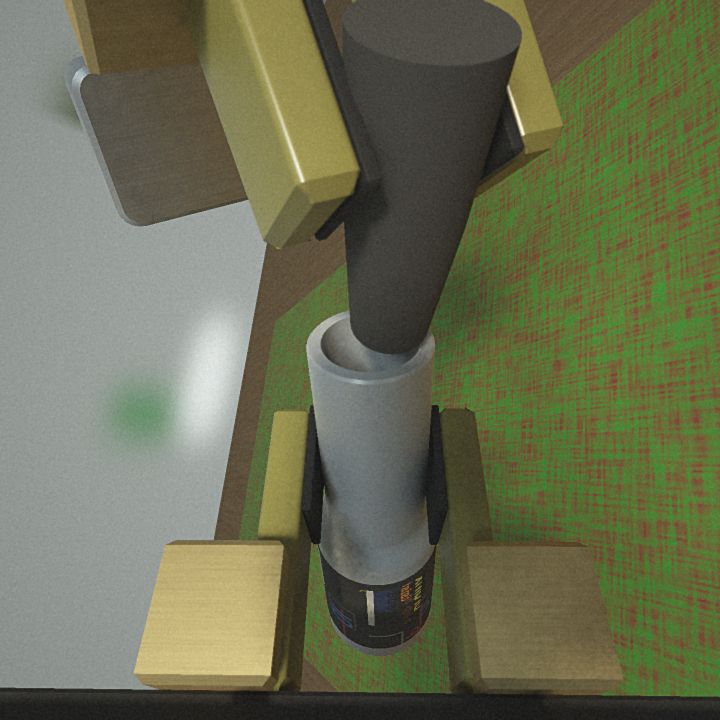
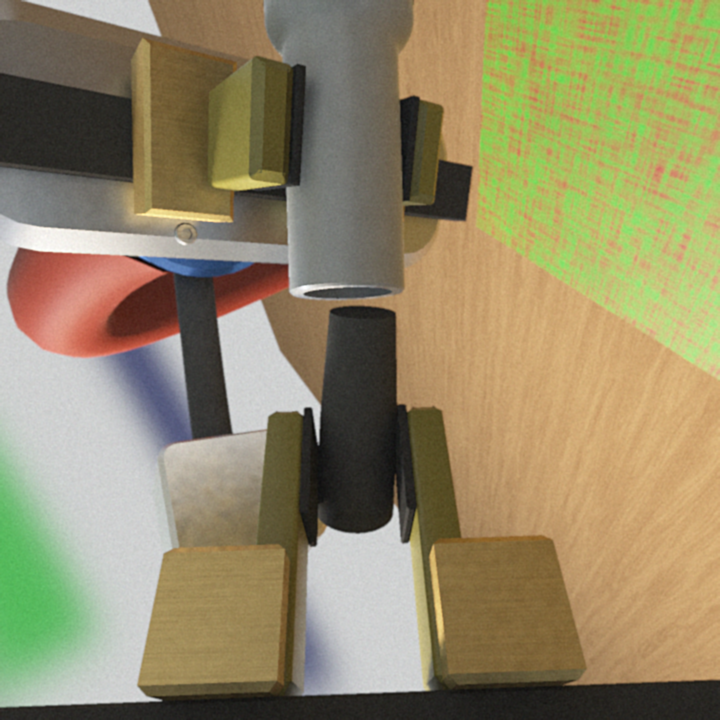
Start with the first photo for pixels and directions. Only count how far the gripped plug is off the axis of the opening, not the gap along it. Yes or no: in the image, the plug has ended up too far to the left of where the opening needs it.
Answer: No
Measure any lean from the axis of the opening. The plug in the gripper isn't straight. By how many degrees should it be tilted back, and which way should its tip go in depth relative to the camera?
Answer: 16.5°, tip toward the camera
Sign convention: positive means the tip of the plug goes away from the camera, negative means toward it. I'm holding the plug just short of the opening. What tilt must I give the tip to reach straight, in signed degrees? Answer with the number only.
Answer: -16.5
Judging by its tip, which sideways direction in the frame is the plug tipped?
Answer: Left
